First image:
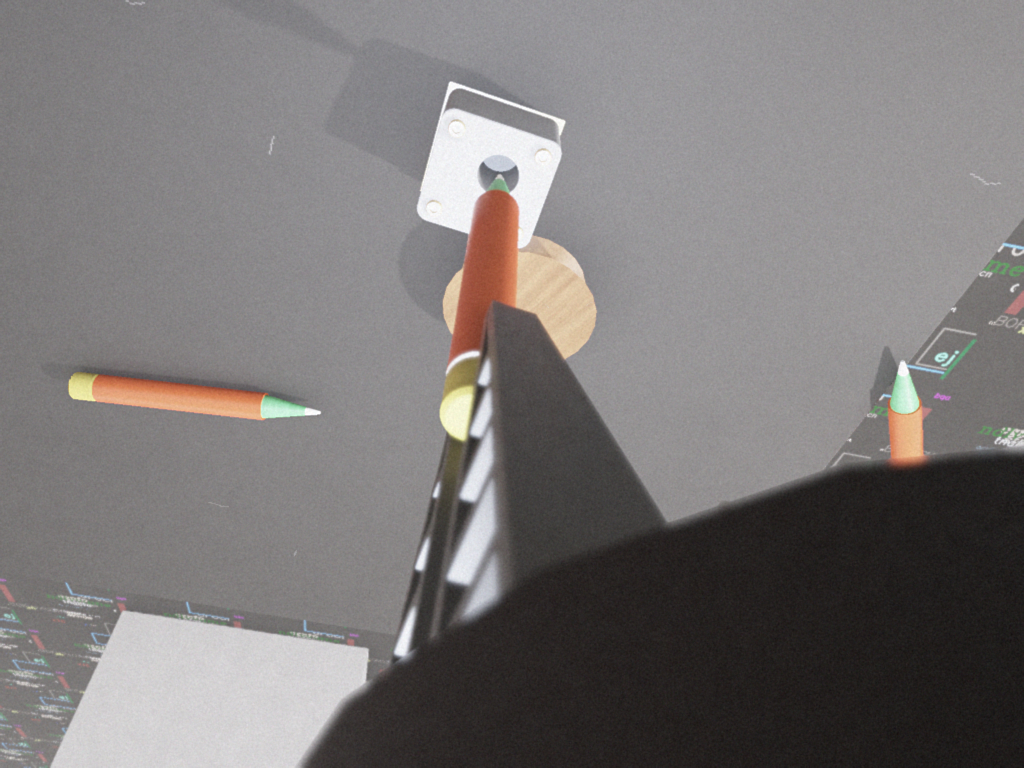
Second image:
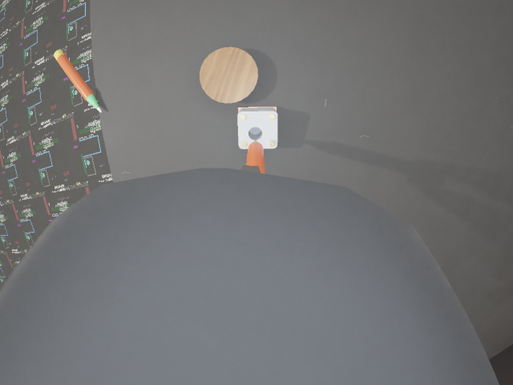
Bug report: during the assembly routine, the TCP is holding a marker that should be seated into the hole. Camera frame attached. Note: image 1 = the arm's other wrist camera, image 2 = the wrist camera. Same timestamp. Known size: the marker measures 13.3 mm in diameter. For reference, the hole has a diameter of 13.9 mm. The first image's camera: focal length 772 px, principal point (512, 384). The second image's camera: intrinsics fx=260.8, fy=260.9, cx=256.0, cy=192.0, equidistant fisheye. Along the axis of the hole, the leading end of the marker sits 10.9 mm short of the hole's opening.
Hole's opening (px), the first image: (498, 175)
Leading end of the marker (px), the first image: (499, 176)
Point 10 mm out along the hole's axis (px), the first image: (497, 187)
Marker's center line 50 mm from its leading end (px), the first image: (492, 247)
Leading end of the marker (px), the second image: (255, 140)
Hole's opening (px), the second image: (255, 133)
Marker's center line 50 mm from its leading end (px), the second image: (255, 157)
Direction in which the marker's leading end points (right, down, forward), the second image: [0.00, -0.46, 0.89]
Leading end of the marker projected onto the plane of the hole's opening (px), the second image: (255, 137)
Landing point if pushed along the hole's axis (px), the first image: (501, 163)
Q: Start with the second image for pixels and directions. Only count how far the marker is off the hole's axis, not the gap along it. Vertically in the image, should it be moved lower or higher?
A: Higher
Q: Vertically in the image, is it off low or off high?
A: Low
